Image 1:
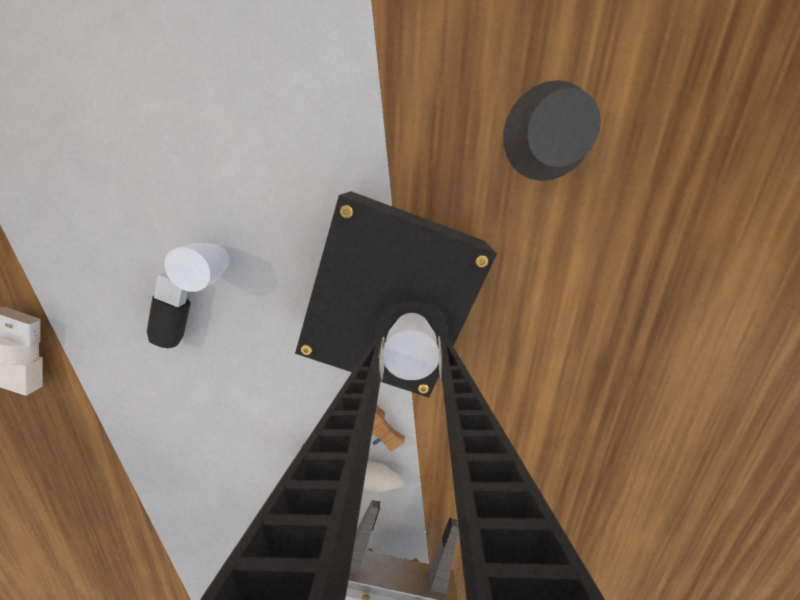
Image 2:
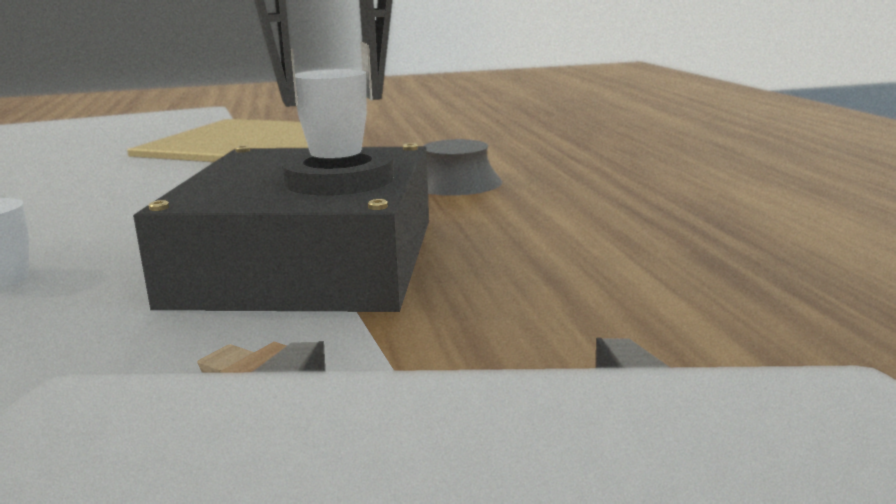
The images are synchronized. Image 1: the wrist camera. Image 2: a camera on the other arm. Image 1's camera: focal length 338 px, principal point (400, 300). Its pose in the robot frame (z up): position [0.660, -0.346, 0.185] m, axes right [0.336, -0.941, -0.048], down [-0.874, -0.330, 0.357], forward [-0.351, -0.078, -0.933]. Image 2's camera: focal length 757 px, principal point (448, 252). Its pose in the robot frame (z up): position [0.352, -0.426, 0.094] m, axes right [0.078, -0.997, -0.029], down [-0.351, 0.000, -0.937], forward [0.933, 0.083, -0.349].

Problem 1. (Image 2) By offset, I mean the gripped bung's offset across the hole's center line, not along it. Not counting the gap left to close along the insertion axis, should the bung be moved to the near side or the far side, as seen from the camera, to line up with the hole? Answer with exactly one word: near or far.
near
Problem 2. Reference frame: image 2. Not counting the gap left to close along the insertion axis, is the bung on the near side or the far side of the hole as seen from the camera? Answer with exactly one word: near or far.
far
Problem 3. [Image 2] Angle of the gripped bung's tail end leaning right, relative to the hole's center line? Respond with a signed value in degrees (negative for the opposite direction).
0
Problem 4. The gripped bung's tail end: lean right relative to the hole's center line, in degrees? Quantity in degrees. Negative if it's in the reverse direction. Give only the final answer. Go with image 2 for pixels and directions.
0
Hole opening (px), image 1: (411, 335)
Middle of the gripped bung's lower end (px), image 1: (411, 328)
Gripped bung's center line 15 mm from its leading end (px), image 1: (411, 343)
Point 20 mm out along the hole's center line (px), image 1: (410, 356)
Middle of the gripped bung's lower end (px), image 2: (335, 152)
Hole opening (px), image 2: (337, 160)
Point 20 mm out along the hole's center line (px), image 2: (332, 98)
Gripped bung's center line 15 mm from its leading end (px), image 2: (332, 106)
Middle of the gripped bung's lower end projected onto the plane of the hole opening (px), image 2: (336, 157)
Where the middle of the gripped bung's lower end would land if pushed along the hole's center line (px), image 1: (411, 327)
